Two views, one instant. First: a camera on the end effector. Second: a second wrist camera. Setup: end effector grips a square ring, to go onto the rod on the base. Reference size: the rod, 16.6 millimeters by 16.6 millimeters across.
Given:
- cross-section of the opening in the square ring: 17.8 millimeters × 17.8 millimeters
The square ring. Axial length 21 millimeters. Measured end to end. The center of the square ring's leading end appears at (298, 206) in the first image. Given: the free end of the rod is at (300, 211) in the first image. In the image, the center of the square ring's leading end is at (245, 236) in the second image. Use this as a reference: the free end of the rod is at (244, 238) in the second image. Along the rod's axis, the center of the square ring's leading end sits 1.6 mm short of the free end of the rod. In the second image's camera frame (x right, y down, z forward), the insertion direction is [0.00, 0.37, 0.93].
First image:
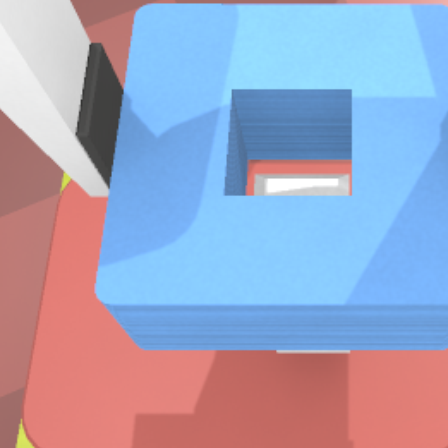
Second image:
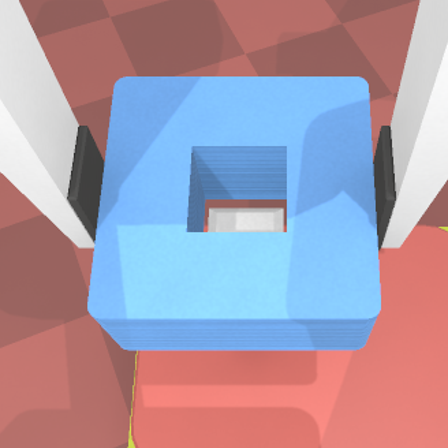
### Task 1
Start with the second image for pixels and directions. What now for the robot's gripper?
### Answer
It's lined up and straight, so push it straight on.

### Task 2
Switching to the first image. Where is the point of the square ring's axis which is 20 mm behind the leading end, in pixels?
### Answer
(290, 144)

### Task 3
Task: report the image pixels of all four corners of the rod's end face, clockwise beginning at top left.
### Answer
(264, 178), (337, 178), (337, 245), (261, 245)

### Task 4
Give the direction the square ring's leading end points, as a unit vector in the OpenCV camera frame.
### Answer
[0.00, 0.43, 0.90]

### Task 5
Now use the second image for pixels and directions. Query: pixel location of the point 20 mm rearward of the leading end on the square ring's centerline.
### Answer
(238, 191)

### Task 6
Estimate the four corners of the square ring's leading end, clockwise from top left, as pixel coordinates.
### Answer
(138, 136), (357, 136), (367, 350), (116, 350)

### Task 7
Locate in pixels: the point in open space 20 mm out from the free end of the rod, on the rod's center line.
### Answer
(238, 194)

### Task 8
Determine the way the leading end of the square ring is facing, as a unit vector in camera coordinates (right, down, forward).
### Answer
[0.00, 0.37, 0.93]

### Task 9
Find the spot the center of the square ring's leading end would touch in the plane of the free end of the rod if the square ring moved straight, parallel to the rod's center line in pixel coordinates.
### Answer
(245, 239)

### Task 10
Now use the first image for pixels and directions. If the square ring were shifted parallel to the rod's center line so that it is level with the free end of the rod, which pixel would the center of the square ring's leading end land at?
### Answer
(299, 210)
